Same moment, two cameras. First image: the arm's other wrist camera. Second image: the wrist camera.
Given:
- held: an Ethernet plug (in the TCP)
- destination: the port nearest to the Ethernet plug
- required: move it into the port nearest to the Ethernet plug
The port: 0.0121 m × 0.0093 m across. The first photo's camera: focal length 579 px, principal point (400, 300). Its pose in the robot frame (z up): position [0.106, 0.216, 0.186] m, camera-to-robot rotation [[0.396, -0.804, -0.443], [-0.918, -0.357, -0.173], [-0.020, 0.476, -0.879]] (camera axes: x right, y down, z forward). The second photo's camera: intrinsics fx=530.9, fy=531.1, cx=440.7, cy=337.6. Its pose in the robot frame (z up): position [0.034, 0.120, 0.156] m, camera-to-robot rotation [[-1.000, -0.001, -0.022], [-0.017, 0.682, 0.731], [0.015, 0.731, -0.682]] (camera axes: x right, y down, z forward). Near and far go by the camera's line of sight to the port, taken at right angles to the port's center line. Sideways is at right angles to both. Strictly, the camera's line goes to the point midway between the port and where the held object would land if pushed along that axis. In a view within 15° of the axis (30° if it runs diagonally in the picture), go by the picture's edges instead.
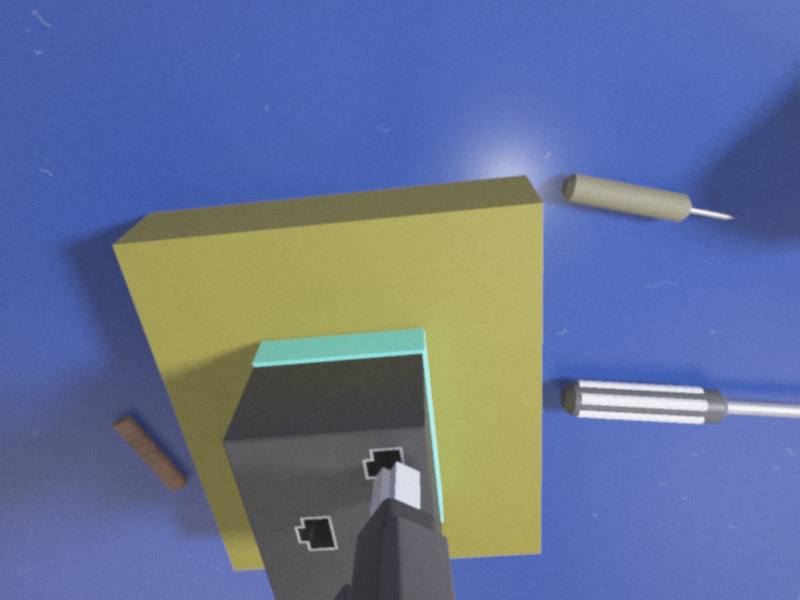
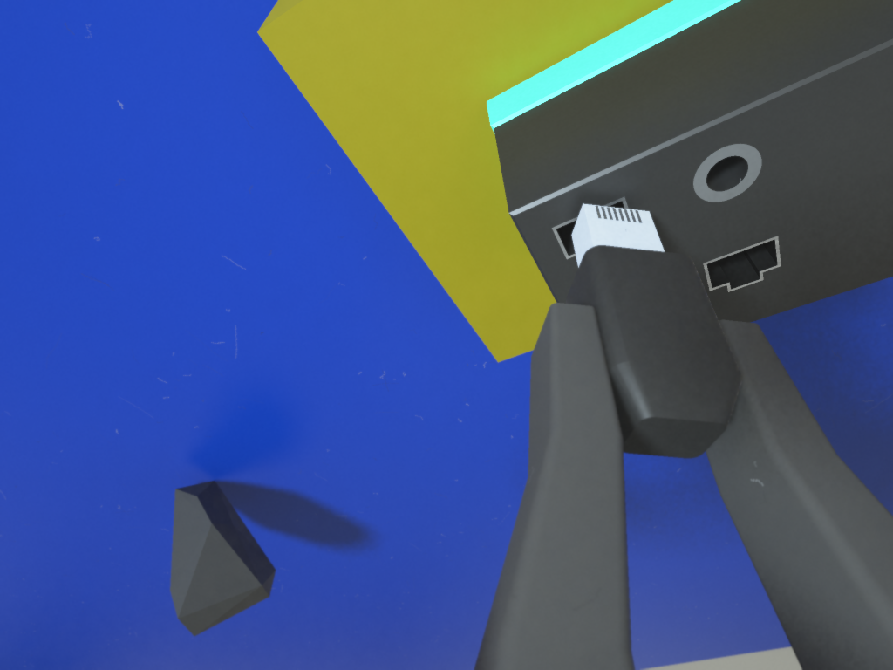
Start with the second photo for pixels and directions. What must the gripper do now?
Swing the Ethernet plug's back end 3 degrees right, pivoting on its tip. Turn it 35 degrees counterclockwise, as seen from its back end. Move the Ethernet plug 3 mm left and 2 mm away from the camera. Then guide it straight in.
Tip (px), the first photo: (397, 481)
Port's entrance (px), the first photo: (388, 467)
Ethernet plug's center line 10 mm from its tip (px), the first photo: (396, 511)
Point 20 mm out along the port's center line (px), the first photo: (385, 532)
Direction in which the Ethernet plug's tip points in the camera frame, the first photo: [0.03, -0.43, 0.90]
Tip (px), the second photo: (609, 222)
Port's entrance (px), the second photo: (594, 229)
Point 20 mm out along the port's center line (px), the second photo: (621, 305)
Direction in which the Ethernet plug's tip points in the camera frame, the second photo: [0.03, -0.75, 0.66]
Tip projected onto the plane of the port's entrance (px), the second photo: (606, 215)
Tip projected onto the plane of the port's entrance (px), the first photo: (397, 475)
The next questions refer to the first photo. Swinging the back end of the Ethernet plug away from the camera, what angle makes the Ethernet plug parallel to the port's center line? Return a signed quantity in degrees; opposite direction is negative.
3
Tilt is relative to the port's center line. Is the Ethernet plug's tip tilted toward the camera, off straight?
No.
